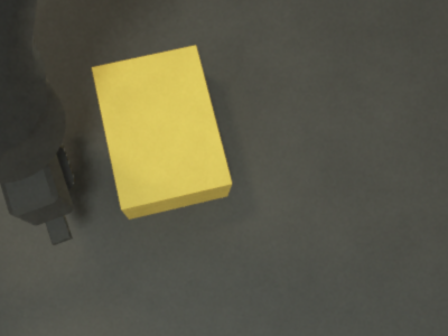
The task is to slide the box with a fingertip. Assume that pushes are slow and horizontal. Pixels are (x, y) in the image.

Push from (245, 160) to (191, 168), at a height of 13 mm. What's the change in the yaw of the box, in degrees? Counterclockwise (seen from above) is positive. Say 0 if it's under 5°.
-18
